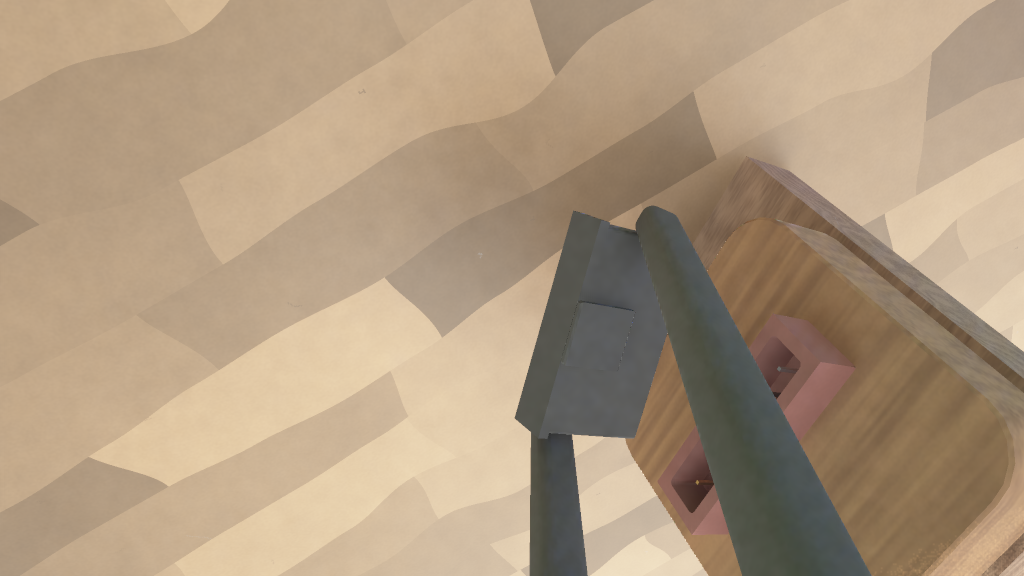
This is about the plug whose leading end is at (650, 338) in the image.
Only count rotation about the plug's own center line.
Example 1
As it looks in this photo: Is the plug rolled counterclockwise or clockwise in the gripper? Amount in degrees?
Counterclockwise, 20 deg

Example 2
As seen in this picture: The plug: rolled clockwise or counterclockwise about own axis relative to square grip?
Counterclockwise
